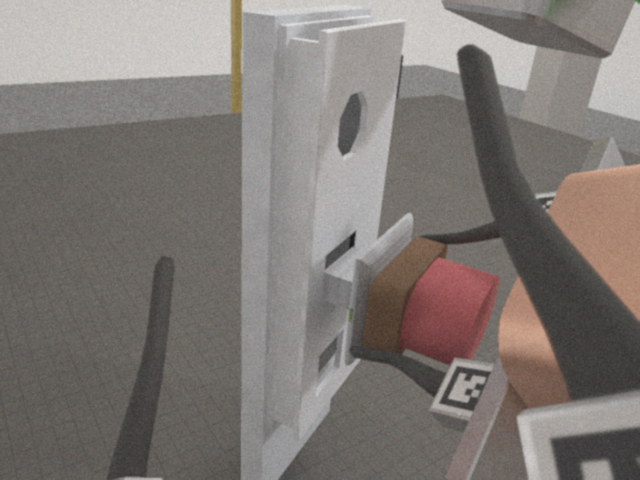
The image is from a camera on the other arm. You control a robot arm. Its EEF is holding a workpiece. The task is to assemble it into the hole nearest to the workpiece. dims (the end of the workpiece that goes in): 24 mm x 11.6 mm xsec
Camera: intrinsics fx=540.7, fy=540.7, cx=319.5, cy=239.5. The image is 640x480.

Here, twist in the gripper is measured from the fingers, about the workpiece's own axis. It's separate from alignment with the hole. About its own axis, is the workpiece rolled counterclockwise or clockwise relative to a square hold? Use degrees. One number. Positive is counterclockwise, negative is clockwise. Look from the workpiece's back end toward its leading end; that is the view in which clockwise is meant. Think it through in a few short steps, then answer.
Across its leading end, its midline runs from x=335, y=284 to x=338, y=259
Square in the fingers, that would run from x=339, y=280 to x=334, y=263
So it's rolled about 27° clockwise
Answer: -27

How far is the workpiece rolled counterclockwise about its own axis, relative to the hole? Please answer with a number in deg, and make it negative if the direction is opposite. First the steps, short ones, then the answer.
Across its leading end, its midline runs from x=335, y=284 to x=338, y=259
Matched to the hole, that would run from x=335, y=284 to x=338, y=259
So it's rolled about 0°
Answer: 0

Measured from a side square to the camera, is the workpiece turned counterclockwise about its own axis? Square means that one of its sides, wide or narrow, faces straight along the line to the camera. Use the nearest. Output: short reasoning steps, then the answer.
Across its leading end, its midline runs from x=335, y=284 to x=338, y=259
Square to the camera, that would run from x=332, y=285 to x=341, y=258
So it's rolled about 33° counterclockwise
Answer: yes

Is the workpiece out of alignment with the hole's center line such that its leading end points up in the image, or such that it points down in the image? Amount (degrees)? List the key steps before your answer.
Leading end at x=337, y=271
50 mm back along its center line: x=466, y=316
If it were straight, that would be at x=467, y=315
The difference has a component of 1.4 px down in the image
At about 2.95 px/mm, that's 1.4 / 2.95 = 0.5 mm
Its back end leans asin(0.5 / 50) = 1° that way, so its leading end points up in the image
Answer: up, 1°
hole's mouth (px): x=340, y=257
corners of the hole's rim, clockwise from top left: x=325, y=255, x=356, y=229, x=353, y=259, x=323, y=287
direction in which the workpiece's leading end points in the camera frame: [-0.86, -0.28, 0.42]

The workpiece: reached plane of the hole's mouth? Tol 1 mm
yes
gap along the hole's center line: 0.4 mm
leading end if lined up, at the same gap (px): x=341, y=257
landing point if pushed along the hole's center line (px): x=336, y=271
